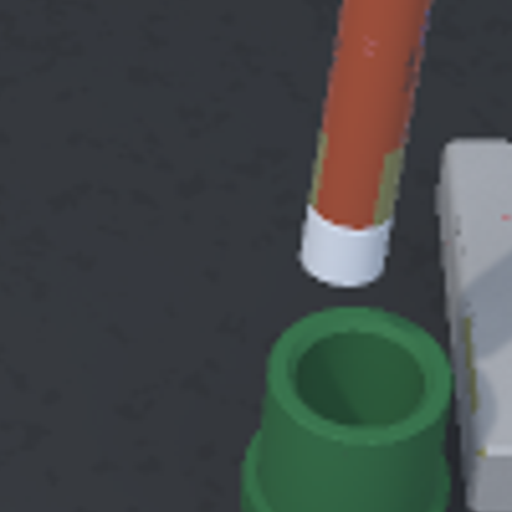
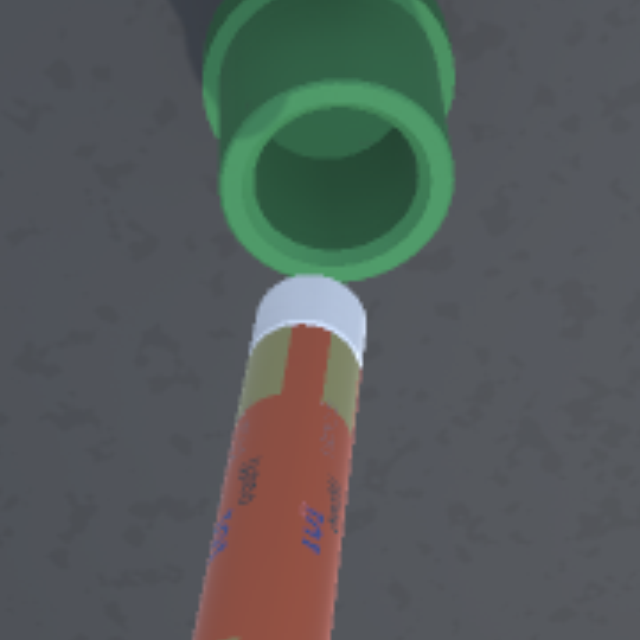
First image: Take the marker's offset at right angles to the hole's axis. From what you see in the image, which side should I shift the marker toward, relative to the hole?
The right
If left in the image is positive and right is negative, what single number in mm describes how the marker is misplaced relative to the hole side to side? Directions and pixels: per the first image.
+5.0 mm
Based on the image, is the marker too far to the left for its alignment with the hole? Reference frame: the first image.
Yes
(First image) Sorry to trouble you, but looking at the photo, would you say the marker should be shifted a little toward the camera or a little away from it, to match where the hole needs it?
toward
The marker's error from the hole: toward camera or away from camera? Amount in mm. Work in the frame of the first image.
Away from camera, 1.7 mm.
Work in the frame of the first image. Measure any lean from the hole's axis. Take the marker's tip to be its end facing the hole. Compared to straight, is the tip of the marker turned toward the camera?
Yes
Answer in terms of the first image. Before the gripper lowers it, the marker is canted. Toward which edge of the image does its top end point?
Right
